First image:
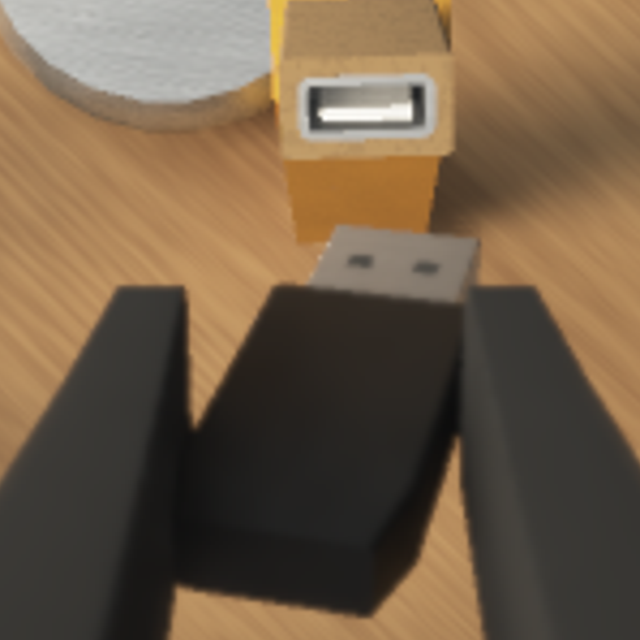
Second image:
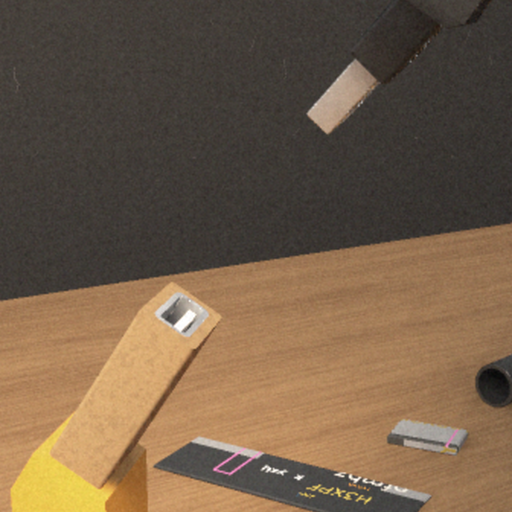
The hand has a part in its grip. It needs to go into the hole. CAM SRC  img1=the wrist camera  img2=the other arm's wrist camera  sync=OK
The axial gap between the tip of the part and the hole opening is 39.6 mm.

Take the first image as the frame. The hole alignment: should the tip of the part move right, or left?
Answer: Left

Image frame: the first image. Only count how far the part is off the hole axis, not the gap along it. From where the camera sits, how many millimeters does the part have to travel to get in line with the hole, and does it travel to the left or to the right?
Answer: 2.3 mm, to the left

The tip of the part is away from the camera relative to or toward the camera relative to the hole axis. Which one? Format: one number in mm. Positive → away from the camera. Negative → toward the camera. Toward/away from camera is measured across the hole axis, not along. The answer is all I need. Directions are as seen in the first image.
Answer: 2.0

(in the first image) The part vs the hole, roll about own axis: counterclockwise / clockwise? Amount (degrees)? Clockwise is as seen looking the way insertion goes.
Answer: Clockwise, 1.9 degrees

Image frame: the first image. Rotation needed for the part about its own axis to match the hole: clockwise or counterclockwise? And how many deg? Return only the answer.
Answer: Counterclockwise, 1.9 degrees

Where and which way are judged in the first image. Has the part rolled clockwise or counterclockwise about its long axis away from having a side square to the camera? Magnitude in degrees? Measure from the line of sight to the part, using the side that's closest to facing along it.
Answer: Counterclockwise, 20.0 degrees

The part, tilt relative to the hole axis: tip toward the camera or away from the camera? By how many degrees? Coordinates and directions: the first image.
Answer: Toward, 7.8 degrees

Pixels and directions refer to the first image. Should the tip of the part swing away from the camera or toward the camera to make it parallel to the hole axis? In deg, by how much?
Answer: Away, 7.8 degrees

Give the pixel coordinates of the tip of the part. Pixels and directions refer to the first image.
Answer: (408, 254)

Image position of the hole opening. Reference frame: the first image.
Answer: (366, 107)

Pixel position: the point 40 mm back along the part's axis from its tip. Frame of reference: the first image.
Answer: (274, 564)

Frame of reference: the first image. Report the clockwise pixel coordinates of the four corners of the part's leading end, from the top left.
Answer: (337, 223), (481, 238), (479, 286), (338, 270)

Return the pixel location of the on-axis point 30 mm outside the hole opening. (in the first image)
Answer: (374, 198)

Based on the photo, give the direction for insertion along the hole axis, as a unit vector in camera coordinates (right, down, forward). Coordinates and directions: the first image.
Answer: [0.00, -0.40, 0.92]

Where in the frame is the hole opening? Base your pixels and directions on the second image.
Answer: (182, 314)

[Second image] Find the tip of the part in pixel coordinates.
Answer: (329, 113)

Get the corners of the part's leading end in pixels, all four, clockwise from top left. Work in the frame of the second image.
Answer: (305, 114), (332, 92), (353, 112), (327, 136)

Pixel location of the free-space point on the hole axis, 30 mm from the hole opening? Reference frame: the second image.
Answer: (282, 162)

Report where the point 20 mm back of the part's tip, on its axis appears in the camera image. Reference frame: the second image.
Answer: (419, 14)

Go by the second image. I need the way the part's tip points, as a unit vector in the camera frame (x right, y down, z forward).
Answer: [-0.57, 0.55, 0.61]

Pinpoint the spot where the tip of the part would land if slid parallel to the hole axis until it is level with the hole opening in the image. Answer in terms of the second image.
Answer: (195, 315)

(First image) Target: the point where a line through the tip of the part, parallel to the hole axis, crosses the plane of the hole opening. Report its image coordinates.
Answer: (391, 123)

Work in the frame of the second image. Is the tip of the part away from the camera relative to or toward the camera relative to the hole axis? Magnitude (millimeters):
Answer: Away, 2.4 mm
